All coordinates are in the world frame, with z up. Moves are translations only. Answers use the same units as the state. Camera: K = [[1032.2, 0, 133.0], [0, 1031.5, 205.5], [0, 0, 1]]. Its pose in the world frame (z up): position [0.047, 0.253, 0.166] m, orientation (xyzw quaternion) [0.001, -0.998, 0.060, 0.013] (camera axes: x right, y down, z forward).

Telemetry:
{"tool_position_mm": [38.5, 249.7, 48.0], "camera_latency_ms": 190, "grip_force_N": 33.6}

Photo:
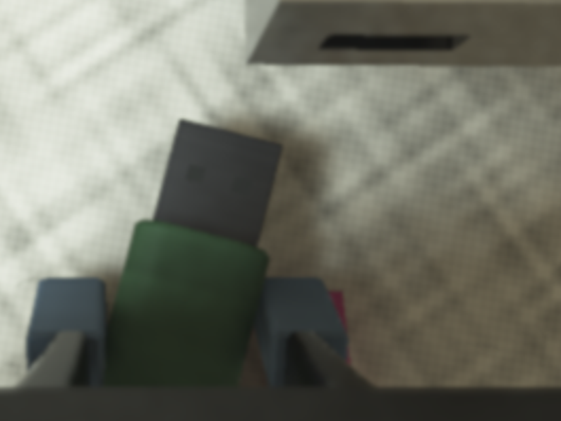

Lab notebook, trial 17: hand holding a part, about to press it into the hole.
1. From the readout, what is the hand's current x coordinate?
38.5
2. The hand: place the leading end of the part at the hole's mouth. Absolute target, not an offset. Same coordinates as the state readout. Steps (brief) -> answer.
Now at [38.5, 249.7, 48.0]
Move by [-11.5, -3.4, 25.7]
x: 38.5 - 11.5 = 27.0
y: 249.7 - 3.4 = 246.3
z: 48.0 + 25.7 = 73.7
Answer: [27.0, 246.3, 73.7]
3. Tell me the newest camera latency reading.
190 ms
